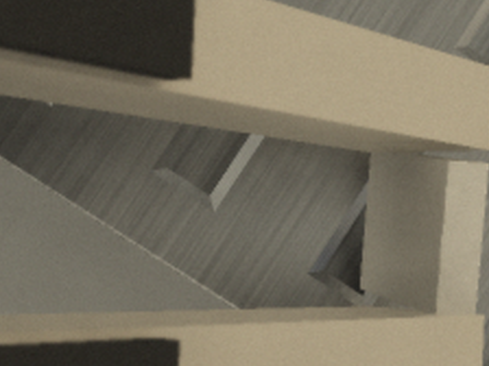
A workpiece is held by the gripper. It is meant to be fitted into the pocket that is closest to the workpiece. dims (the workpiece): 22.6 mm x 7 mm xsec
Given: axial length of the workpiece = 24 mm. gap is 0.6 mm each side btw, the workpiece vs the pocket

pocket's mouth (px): (382, 224)
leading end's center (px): (384, 220)
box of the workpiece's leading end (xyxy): [359, 150, 408, 288]
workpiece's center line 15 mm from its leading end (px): (430, 231)
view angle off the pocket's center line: 13 deg
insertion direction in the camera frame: [-0.23, 0.02, 0.97]
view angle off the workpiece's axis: 29 deg
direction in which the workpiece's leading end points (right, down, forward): [-0.48, -0.12, 0.87]
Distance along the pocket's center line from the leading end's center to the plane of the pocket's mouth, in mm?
Unclear from nearly end-on: probably 0 to 15 mm. A side view would settle it.
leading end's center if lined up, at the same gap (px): (389, 223)
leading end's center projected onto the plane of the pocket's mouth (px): (376, 221)
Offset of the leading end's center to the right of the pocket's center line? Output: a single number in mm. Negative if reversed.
-1
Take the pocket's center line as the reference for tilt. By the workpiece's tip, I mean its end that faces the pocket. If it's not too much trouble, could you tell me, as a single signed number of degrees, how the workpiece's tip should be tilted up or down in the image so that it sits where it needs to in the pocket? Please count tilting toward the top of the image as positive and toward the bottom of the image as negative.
-8°
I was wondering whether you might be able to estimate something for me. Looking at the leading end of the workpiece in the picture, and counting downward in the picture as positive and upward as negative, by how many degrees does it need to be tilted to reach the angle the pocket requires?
+8°
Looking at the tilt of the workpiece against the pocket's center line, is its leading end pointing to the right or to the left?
left
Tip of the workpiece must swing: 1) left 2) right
2
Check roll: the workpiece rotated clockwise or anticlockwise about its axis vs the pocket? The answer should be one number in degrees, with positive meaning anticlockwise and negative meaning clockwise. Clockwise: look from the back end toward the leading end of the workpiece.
31
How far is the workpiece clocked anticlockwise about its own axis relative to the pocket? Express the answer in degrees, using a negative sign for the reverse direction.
31
